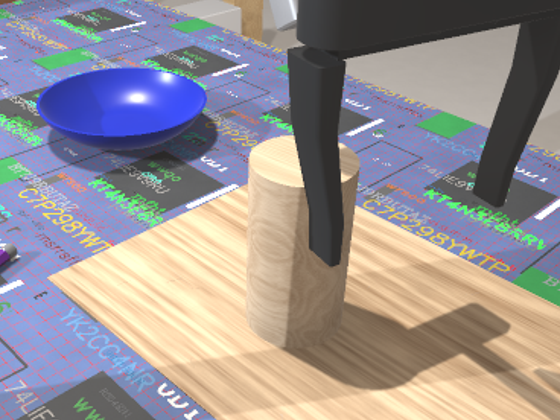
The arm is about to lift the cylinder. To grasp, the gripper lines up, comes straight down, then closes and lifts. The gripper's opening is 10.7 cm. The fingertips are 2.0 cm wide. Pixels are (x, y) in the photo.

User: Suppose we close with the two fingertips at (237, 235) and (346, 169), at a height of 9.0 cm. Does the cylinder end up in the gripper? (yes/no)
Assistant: yes
